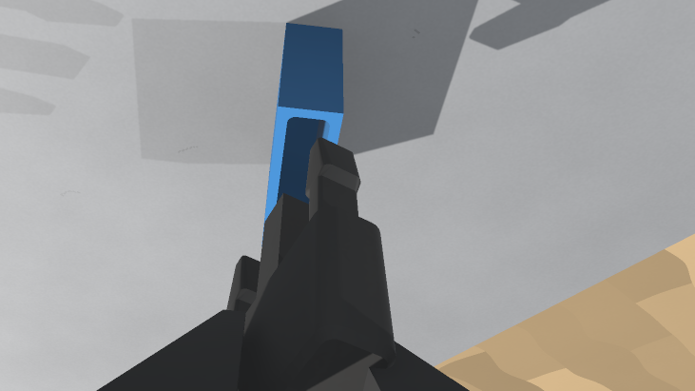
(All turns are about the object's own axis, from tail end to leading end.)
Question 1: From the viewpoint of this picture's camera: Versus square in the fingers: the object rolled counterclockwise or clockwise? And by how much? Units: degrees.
22° clockwise
